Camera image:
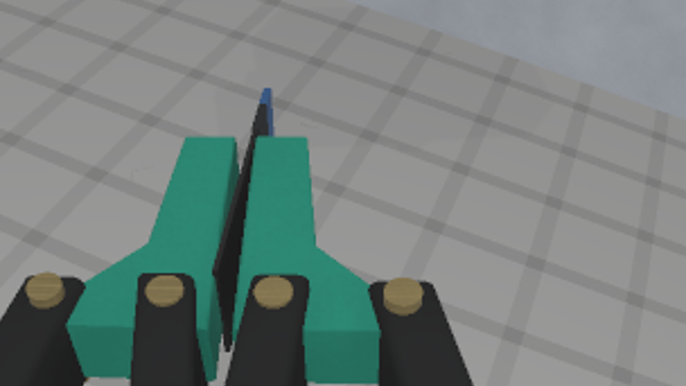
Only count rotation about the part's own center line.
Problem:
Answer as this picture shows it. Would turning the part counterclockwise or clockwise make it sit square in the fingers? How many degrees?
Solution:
0°
